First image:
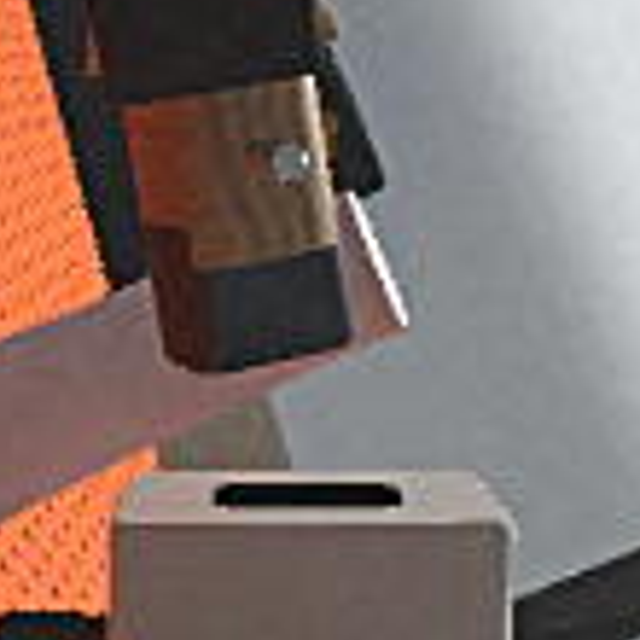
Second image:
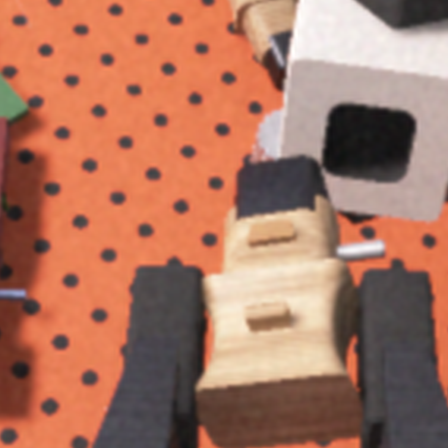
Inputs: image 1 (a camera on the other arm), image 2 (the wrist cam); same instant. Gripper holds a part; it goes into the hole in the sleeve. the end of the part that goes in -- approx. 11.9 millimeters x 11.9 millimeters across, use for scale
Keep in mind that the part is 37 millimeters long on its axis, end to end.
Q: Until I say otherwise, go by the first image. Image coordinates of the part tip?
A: x=259, y=352
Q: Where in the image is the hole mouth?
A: x=306, y=494
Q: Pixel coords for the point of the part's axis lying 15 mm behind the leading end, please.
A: x=223, y=137
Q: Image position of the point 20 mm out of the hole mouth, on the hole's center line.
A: x=307, y=187
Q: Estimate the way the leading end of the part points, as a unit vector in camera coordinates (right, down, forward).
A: [0.16, 0.93, 0.33]
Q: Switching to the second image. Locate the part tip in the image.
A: x=284, y=187
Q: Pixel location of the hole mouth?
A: x=368, y=144
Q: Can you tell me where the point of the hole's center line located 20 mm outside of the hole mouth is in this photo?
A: x=362, y=231
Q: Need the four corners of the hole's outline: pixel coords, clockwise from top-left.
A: x=329, y=99, x=420, y=112, x=404, y=186, x=318, y=174
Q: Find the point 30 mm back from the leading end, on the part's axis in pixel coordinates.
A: x=281, y=364
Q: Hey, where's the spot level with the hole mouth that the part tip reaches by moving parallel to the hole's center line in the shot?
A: x=289, y=152
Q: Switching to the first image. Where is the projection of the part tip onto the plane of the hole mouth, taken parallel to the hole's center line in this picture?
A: x=259, y=474
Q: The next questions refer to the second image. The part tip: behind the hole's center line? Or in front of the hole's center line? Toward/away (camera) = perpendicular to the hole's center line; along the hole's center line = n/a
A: behind
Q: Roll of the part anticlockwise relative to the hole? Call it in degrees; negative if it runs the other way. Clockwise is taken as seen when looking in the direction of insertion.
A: 18
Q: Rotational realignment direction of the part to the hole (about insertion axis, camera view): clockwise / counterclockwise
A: clockwise
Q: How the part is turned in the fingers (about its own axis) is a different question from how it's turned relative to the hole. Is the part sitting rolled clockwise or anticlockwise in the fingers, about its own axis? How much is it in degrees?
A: anticlockwise, 13°
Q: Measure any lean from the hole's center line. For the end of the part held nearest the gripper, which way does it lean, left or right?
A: right
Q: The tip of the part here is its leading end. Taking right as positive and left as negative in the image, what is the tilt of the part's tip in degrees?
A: -5°
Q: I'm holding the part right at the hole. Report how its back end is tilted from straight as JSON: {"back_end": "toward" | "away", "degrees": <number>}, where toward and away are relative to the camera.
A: {"back_end": "away", "degrees": 9}
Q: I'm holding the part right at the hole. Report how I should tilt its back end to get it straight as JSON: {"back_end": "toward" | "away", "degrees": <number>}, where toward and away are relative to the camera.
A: {"back_end": "toward", "degrees": 9}
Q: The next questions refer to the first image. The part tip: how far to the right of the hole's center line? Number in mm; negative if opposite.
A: -3.3
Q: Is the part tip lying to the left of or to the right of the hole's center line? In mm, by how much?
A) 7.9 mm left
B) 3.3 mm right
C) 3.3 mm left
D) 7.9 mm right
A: C
